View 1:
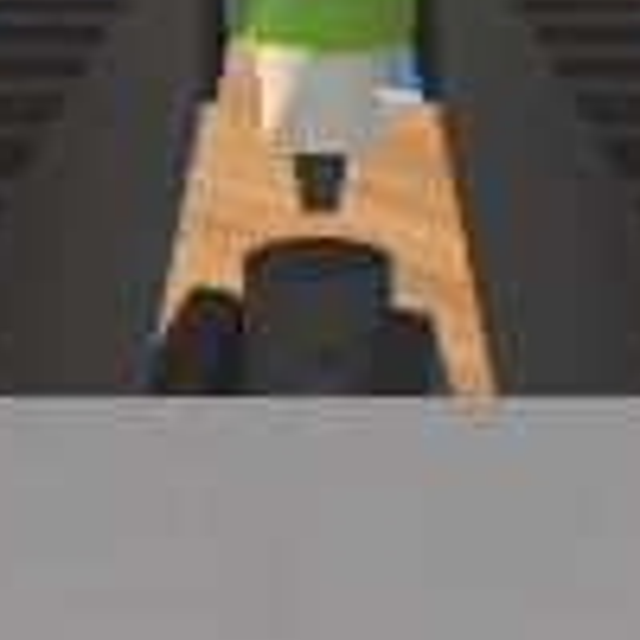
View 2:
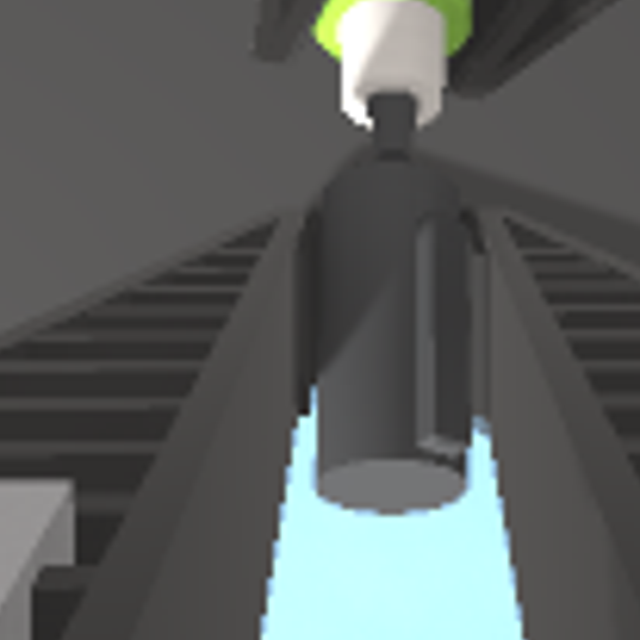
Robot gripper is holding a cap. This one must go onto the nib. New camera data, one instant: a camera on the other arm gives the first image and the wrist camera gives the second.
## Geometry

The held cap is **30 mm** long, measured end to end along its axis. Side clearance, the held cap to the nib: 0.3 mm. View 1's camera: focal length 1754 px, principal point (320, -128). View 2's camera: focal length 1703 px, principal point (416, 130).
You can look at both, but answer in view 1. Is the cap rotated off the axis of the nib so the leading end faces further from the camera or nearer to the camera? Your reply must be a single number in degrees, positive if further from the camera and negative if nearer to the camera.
0
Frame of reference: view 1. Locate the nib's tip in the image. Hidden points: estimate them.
(319, 209)
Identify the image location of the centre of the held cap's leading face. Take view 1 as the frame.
(318, 257)
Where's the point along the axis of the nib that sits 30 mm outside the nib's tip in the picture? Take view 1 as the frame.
(319, 529)
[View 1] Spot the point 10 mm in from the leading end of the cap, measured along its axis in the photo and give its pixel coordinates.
(318, 364)
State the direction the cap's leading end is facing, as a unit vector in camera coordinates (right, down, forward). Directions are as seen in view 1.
[0.00, -1.00, -0.08]
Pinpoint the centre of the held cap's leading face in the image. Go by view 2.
(391, 195)
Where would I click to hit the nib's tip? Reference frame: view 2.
(392, 157)
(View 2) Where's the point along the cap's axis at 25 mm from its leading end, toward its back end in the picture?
(391, 435)
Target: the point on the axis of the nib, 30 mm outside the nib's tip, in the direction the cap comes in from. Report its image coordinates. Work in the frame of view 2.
(393, 442)
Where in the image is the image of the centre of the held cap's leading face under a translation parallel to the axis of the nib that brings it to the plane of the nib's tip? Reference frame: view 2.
(391, 157)
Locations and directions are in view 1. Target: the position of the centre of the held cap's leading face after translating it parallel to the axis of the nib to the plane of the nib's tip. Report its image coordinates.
(318, 209)
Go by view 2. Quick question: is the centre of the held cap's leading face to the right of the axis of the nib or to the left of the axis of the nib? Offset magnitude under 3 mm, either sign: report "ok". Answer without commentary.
ok
